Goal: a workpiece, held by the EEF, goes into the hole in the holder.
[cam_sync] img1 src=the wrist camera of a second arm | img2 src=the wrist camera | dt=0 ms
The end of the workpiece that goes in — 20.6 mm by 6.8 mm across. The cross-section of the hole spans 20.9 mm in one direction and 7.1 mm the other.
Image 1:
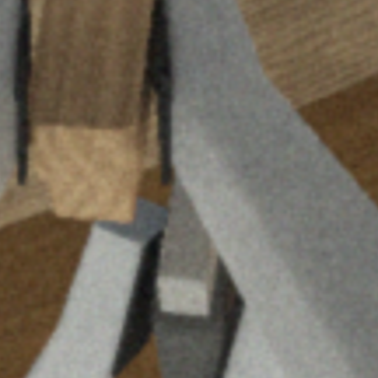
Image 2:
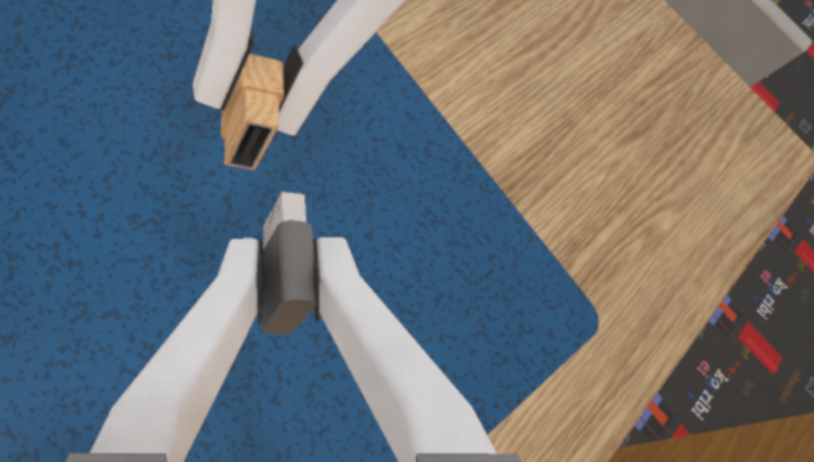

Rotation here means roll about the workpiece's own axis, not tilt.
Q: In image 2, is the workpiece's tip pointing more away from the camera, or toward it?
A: away
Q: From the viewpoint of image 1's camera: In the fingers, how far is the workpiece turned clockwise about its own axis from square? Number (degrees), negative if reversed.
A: -17
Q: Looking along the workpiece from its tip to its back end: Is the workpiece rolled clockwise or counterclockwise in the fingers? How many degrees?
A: counterclockwise, 17 deg
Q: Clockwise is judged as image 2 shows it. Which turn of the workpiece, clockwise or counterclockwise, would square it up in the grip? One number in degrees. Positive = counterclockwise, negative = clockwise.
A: +17
